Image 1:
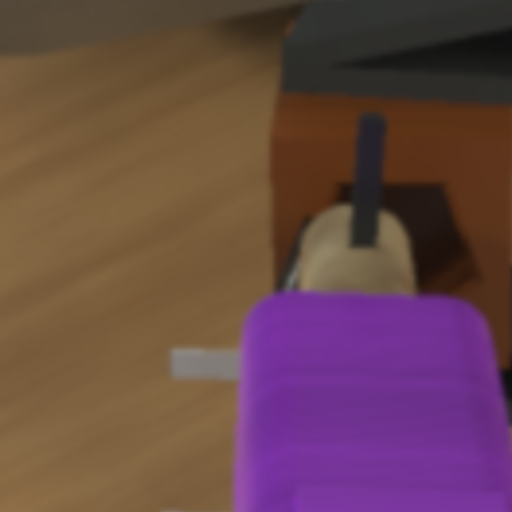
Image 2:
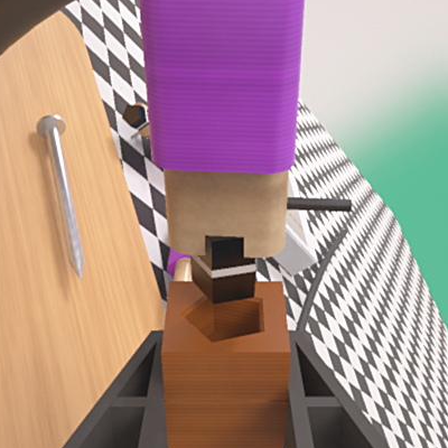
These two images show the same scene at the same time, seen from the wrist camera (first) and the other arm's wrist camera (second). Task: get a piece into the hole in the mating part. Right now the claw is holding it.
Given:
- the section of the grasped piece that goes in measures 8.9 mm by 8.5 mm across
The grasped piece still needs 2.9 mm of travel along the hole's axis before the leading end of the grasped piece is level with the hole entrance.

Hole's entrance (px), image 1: (392, 255)
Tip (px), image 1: (345, 271)
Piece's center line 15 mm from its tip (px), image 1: (355, 376)
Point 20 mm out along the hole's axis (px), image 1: (386, 394)
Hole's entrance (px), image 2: (226, 314)
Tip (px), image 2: (226, 283)
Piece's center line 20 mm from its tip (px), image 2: (225, 147)
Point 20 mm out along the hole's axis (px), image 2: (226, 175)
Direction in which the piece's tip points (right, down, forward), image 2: [0.01, 0.76, 0.65]
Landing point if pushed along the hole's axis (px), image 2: (226, 301)
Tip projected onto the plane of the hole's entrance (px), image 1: (346, 253)

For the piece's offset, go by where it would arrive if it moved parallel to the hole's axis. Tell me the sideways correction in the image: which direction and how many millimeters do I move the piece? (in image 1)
Right, 2.9 mm

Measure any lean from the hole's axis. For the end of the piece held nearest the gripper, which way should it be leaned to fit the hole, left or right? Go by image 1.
left

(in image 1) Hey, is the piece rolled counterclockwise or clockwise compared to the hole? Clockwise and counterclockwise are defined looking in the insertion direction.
Clockwise

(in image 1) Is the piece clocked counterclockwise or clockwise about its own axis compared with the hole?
Clockwise
